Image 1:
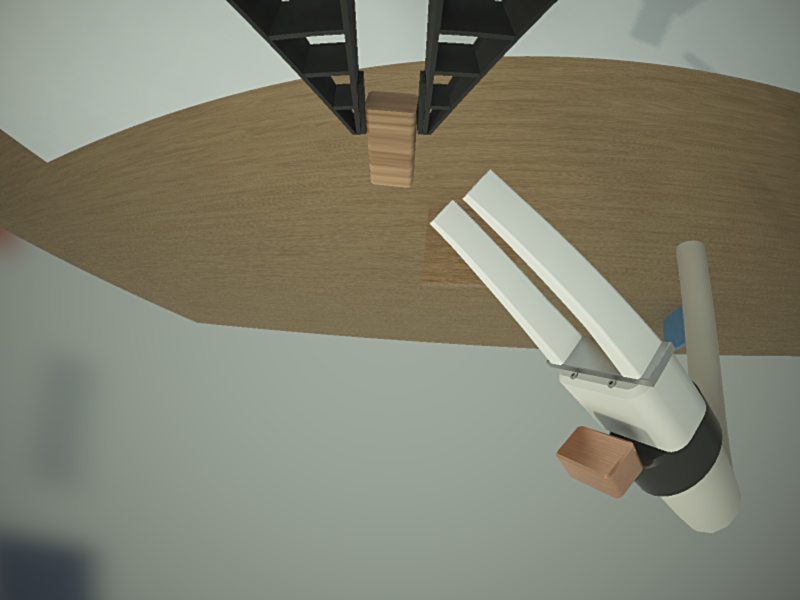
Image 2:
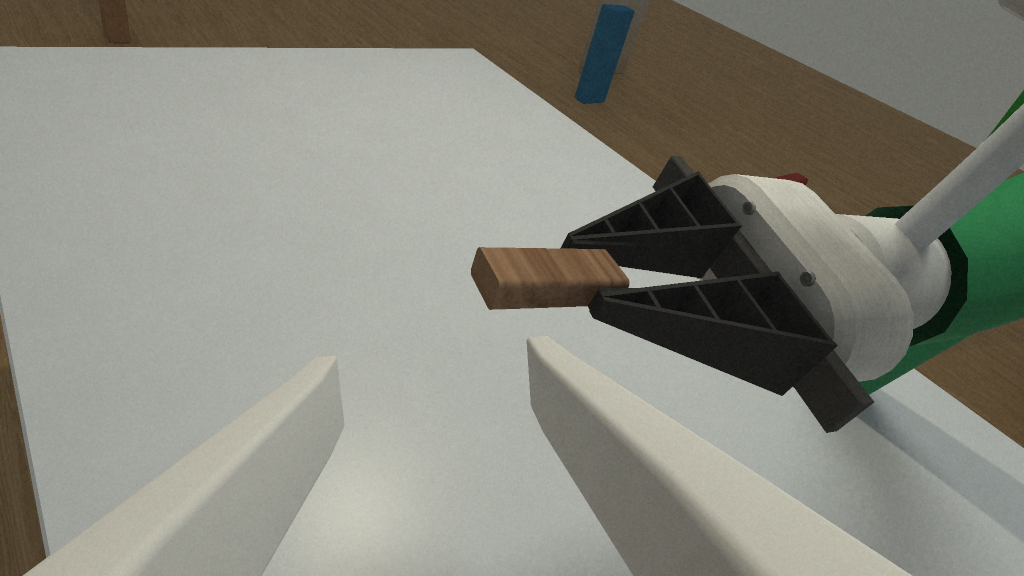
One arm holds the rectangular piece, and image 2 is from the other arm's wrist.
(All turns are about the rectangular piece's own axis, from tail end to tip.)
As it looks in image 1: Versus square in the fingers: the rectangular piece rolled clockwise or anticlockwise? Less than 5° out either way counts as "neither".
clockwise
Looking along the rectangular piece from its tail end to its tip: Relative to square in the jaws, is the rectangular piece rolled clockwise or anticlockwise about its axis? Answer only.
clockwise
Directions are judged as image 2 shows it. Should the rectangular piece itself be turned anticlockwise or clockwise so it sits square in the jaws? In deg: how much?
8° clockwise
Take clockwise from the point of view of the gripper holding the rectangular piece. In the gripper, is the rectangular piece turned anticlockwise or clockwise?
clockwise
